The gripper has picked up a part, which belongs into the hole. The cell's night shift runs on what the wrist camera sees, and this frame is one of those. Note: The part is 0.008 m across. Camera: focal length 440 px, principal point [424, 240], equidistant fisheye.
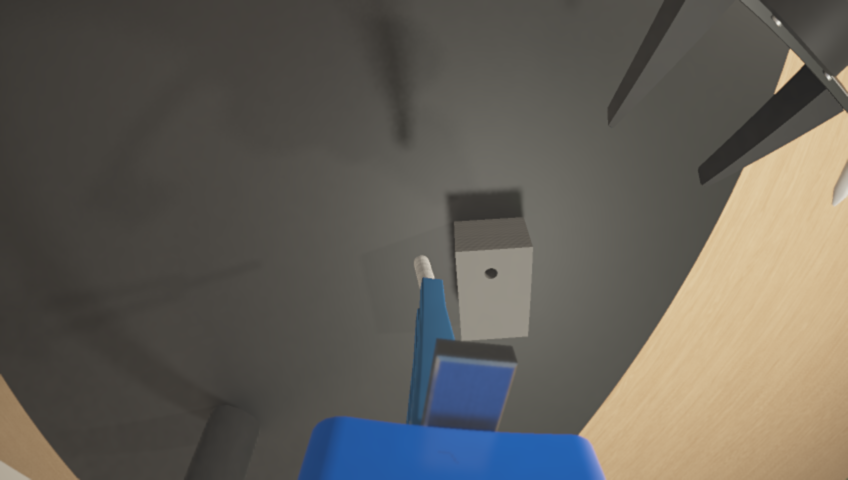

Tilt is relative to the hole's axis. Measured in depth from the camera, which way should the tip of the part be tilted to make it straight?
Toward the camera
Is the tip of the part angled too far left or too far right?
Too far left
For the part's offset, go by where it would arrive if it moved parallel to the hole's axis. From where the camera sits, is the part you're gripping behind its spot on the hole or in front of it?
In front
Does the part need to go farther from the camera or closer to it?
Farther from the camera, by 34 mm.
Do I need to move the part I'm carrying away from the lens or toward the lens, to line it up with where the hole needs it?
I need to move it away from the lens.
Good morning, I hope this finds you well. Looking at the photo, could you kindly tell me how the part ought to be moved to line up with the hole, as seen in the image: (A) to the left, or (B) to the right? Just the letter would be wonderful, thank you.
B
